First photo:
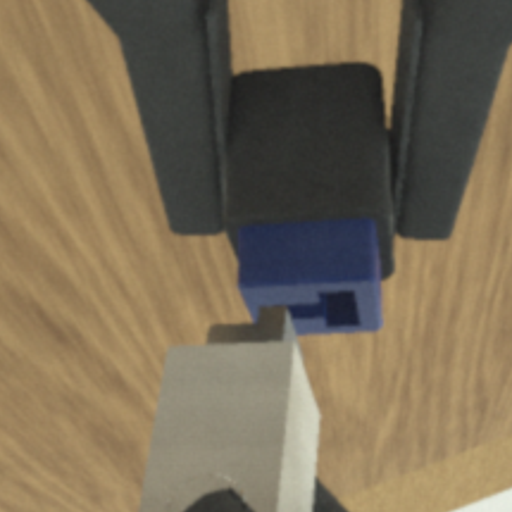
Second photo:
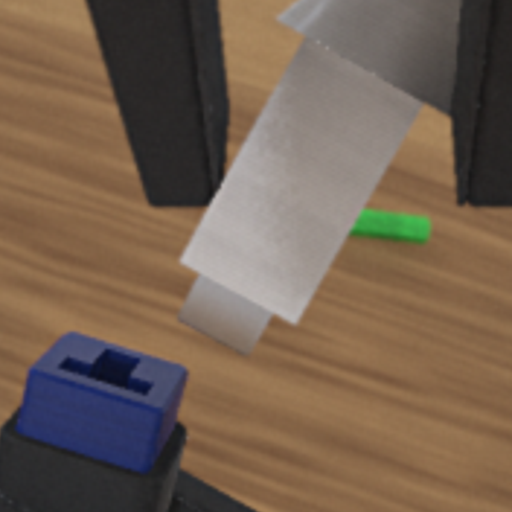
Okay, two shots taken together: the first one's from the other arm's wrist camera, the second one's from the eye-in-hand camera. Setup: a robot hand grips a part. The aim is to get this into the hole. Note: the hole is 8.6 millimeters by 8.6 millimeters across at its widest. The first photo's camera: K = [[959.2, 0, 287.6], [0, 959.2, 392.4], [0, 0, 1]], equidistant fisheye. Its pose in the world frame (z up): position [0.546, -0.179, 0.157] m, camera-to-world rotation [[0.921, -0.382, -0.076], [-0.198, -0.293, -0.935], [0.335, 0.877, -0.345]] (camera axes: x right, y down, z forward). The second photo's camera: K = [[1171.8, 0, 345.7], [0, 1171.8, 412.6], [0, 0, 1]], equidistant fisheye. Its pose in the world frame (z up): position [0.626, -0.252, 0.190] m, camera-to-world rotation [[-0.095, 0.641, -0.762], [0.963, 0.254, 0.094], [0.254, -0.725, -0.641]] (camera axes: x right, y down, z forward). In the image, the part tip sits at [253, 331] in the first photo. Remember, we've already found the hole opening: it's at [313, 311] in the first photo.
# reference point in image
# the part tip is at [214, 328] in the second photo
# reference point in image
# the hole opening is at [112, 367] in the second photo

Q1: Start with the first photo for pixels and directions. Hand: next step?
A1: Tilt the part's tail end 5° right and 12° away from the camera, pivoting on its tip. Turn it 4° clockwise, as seen from its tail end. Shift the part 5.5 mm right and 7.1 mm away from the camera. Then guide it straight in.
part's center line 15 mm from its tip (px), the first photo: [233, 485]
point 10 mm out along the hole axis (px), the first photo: [314, 409]
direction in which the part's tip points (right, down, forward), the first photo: [0.09, -0.86, 0.51]
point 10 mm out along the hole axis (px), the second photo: [138, 266]
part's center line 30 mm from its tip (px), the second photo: [374, 48]
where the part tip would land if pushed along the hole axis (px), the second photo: [201, 377]
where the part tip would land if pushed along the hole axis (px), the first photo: [254, 279]
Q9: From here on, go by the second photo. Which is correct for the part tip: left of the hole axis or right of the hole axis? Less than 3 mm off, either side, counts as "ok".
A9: right
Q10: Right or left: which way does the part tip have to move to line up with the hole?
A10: left
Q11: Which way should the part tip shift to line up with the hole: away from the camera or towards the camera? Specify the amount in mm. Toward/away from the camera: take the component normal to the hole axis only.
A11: towards, 3.4 mm
